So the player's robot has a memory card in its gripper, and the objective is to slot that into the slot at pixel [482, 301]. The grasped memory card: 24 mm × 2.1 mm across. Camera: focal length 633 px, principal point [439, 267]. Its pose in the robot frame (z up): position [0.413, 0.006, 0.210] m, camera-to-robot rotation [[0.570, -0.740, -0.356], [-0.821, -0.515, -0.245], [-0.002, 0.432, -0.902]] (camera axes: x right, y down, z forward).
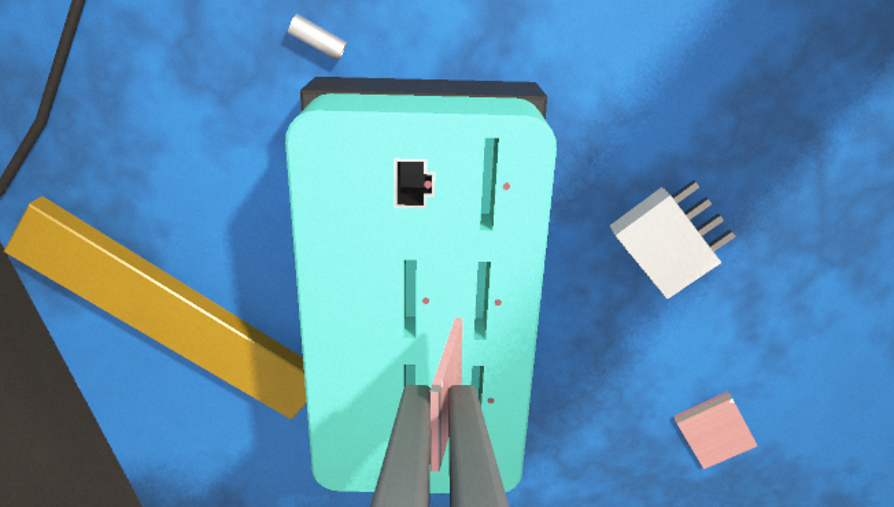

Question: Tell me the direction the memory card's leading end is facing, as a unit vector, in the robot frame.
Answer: [0.13, -0.15, -0.98]
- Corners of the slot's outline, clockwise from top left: [478, 261], [490, 261], [485, 339], [473, 339]
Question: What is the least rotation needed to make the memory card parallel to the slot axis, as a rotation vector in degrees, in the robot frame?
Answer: [8, 8, 0]
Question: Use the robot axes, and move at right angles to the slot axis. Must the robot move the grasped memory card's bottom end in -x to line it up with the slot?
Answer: No
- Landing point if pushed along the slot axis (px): [457, 330]
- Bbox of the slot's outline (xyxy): [473, 261, 490, 339]
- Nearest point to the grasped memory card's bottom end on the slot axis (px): [484, 325]
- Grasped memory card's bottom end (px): [458, 354]
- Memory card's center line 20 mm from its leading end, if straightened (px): [460, 400]
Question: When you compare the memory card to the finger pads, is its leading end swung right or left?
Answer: Right
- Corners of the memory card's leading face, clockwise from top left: [455, 317], [462, 318], [461, 390], [454, 389]
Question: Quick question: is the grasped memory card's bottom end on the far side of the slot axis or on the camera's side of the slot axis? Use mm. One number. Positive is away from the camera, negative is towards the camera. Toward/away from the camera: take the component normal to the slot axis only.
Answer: 8.9
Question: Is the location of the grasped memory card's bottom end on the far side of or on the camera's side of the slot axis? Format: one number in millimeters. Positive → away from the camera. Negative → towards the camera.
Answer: 8.9
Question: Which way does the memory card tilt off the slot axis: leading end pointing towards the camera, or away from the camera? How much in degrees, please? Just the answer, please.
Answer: 1° towards
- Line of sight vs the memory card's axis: 36°
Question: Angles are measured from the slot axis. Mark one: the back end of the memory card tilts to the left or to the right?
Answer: left
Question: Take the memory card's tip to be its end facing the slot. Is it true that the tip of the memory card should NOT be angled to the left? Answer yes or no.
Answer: no
